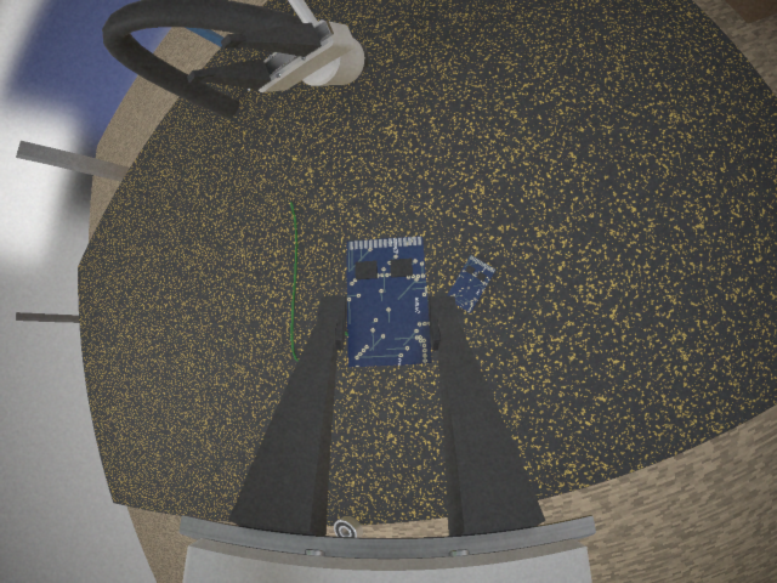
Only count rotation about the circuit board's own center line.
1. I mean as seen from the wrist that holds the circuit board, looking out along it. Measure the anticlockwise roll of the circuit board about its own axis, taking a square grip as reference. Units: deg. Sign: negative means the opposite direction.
4

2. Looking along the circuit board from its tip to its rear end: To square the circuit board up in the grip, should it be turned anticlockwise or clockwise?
Anticlockwise

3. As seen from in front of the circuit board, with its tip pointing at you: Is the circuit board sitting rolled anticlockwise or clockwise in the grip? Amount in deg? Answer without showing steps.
Clockwise, 4°

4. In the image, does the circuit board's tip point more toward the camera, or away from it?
Away

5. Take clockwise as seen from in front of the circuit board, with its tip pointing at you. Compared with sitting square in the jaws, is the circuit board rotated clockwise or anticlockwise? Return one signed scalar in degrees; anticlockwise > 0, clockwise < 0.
-4
